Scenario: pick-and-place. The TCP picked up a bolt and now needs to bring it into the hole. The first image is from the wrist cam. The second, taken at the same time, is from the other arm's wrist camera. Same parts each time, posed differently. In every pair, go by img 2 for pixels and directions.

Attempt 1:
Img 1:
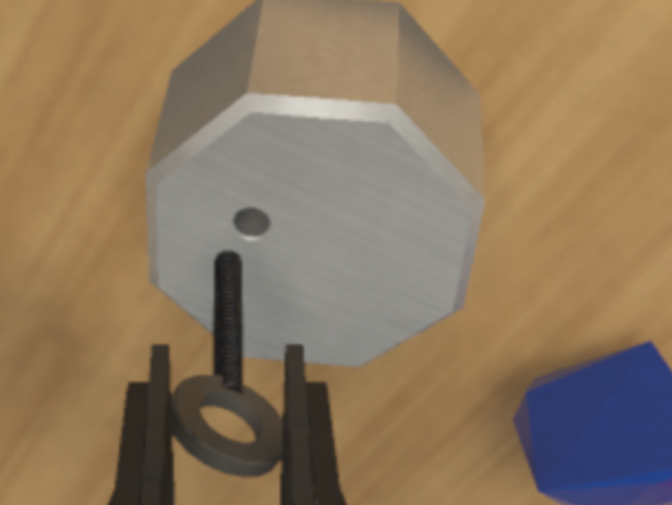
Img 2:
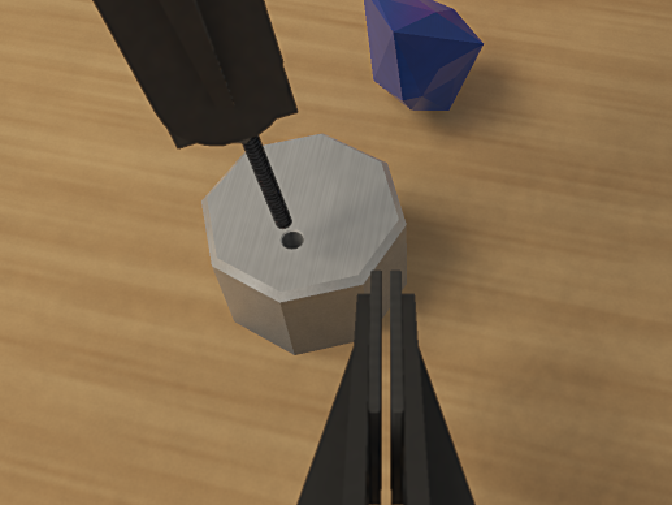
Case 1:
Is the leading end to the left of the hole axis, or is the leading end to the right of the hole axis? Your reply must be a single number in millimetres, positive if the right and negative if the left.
-1

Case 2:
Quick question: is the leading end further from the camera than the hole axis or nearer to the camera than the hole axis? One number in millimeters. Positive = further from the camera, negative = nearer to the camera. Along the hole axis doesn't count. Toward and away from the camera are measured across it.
-2

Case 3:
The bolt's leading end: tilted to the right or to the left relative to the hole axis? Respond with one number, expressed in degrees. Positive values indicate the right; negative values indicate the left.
6

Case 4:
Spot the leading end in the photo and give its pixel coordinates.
(284, 223)

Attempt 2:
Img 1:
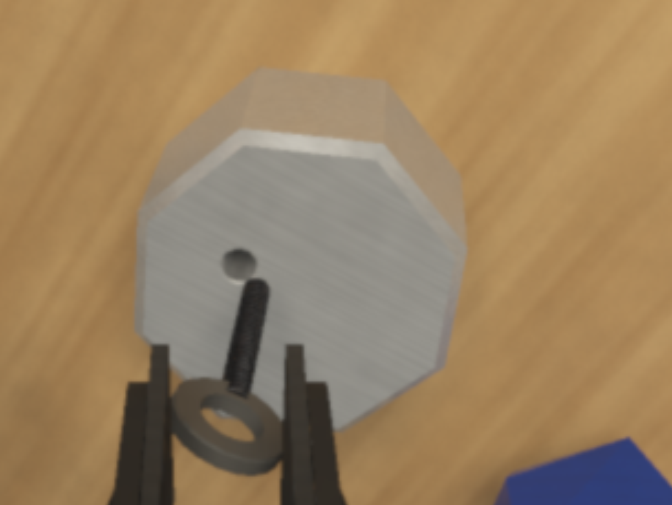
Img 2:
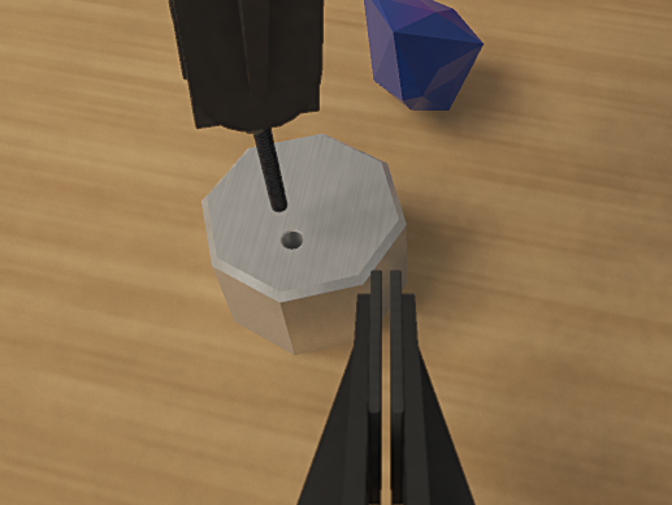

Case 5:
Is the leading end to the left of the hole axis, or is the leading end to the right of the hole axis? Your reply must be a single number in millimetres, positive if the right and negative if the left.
-1

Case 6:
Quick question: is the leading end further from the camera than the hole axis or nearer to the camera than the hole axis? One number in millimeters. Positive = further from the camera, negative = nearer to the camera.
3

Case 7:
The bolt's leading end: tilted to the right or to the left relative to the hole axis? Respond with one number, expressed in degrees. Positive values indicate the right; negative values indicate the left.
0

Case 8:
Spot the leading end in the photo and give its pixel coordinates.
(279, 206)

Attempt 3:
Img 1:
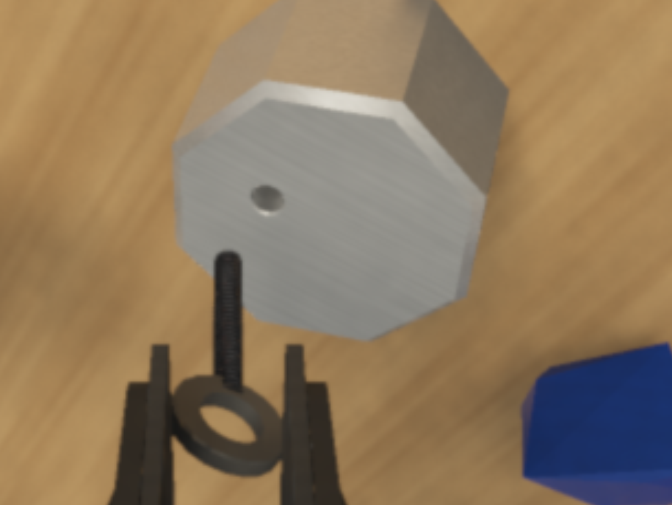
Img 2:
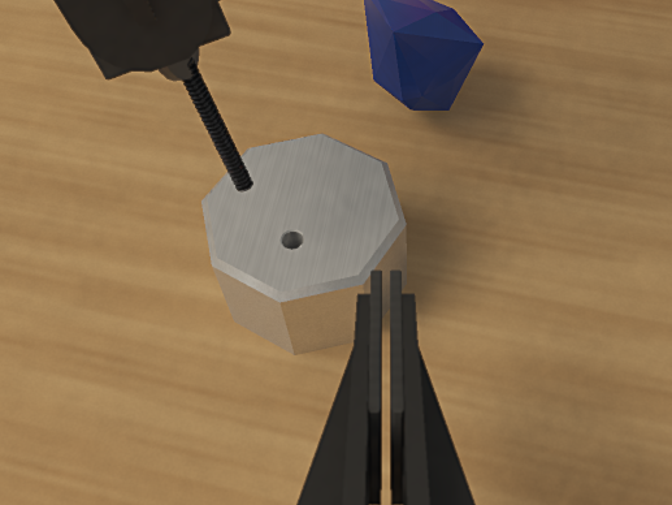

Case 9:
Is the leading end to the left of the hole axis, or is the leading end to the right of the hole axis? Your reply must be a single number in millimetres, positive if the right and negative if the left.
-7

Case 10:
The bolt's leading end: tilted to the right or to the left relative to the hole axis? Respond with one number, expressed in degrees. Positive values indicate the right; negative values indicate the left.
9

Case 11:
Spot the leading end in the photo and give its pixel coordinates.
(245, 186)

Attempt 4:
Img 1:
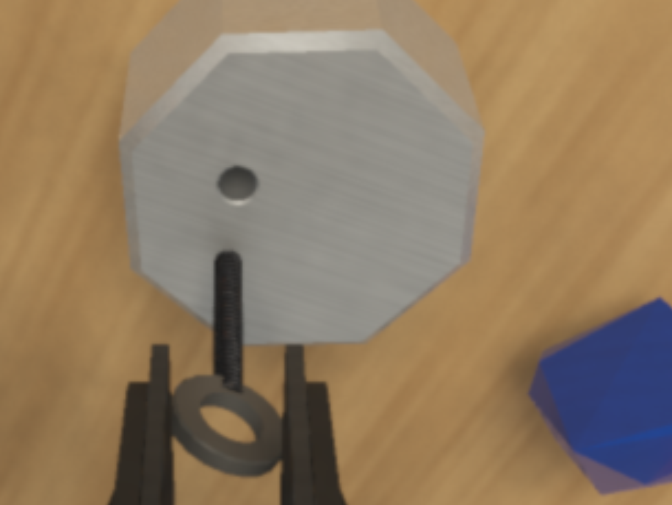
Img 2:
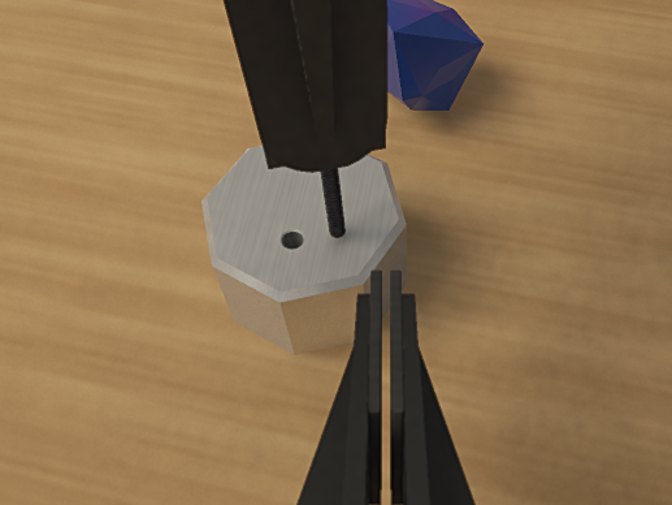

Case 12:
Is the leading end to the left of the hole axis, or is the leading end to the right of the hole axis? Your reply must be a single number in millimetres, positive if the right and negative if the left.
11

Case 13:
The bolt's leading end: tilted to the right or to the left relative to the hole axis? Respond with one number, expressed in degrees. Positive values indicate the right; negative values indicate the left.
0

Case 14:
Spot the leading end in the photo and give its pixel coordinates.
(337, 231)

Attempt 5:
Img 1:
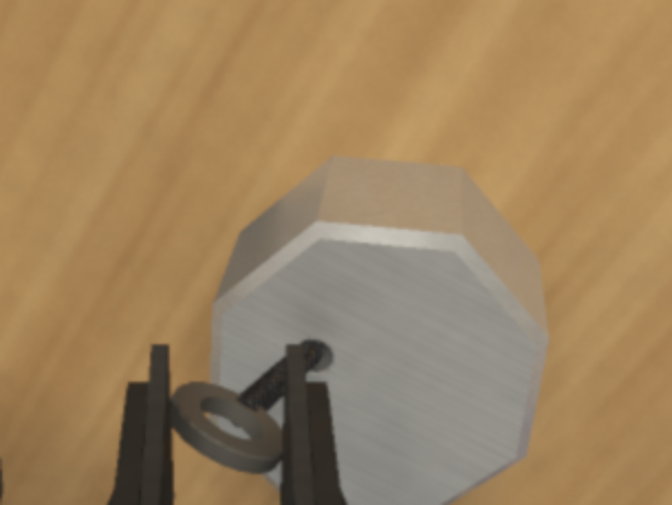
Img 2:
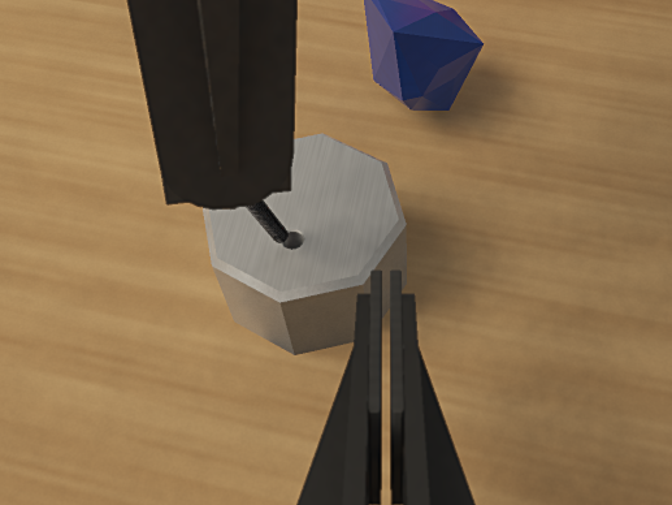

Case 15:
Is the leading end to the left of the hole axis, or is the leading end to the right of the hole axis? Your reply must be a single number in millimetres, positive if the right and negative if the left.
-2

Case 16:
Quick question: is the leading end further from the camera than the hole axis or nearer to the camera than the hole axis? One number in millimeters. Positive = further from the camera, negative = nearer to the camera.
-1

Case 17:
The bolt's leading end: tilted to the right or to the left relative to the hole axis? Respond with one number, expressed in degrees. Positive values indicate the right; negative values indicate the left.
11

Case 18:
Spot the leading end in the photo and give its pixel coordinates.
(280, 235)

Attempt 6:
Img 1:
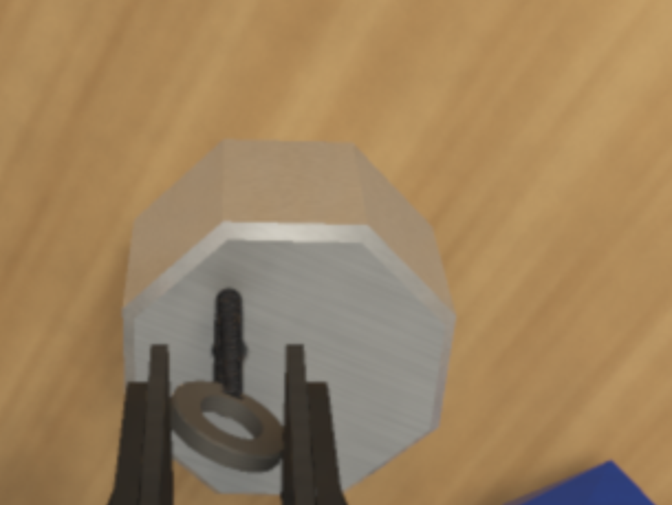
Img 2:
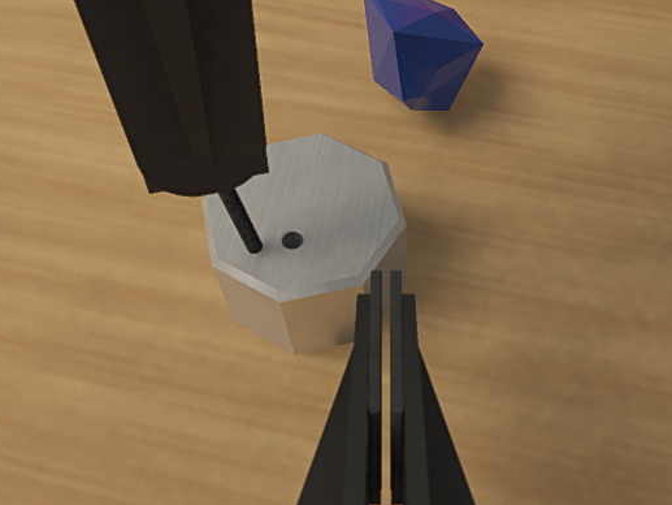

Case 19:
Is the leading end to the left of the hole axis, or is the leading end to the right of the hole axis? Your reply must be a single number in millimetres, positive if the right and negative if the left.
-9

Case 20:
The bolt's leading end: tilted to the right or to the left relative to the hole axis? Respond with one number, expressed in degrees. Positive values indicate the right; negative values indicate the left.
6

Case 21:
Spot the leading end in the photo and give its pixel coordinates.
(255, 247)
